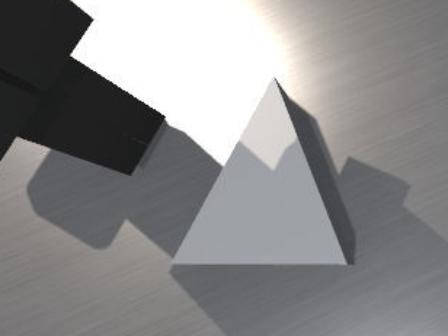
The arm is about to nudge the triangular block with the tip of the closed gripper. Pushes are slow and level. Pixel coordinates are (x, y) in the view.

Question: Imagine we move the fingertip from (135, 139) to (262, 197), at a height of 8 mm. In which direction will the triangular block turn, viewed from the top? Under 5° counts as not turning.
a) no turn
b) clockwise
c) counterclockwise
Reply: a
